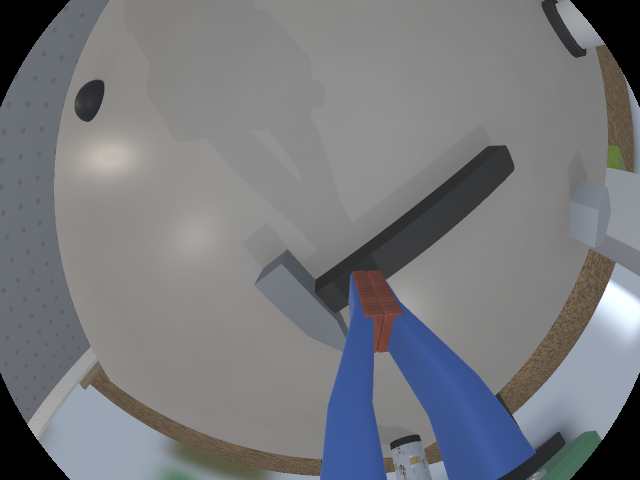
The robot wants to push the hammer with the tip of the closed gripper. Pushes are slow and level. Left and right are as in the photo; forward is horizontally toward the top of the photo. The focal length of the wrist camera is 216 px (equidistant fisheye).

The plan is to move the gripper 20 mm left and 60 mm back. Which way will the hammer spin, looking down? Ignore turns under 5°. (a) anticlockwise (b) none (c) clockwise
c

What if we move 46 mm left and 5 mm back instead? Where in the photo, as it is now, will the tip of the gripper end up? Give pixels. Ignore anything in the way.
[283, 295]
